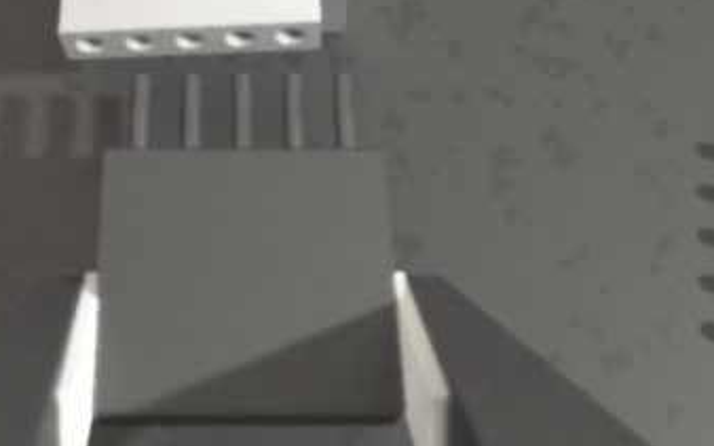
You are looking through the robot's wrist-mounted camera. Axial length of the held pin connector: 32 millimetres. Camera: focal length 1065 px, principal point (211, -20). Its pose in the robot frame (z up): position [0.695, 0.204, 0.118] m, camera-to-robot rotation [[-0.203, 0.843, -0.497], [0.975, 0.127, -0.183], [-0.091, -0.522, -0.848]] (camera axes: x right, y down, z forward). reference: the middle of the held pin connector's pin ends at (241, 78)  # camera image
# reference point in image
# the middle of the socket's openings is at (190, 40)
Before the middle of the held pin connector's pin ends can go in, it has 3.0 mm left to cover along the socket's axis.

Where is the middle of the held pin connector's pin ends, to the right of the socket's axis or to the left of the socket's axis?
Right
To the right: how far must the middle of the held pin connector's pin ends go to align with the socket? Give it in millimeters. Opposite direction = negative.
-5.1
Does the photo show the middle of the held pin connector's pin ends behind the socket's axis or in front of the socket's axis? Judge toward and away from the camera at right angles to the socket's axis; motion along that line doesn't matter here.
Behind
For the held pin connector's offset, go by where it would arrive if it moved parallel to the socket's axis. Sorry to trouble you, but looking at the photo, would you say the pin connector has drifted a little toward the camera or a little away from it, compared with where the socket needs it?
away
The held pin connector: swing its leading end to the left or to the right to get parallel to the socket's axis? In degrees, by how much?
0°
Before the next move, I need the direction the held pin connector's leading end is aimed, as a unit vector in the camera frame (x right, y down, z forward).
[0.00, -0.86, 0.52]
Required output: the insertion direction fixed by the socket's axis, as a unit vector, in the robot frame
[-0.98, -0.20, 0.00]
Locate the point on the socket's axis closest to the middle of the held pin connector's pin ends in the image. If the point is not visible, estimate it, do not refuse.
(190, 67)
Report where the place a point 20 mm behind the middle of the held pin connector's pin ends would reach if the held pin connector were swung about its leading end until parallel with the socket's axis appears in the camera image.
(244, 274)
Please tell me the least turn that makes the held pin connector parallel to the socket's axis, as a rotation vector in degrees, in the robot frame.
[0, -1, 0]
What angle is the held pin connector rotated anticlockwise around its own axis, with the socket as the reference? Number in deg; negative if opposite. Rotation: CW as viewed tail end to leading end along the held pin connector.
-5
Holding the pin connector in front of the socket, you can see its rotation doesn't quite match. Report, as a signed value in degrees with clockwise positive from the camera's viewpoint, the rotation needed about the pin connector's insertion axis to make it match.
-5 degrees
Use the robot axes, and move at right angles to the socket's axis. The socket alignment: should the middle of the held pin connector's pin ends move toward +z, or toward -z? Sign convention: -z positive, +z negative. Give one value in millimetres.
-2.8
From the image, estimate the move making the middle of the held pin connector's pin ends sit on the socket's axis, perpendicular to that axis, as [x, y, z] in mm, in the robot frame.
[1.0, -4.8, 2.8]
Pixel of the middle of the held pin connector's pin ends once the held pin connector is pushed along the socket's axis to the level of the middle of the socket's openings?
(241, 51)
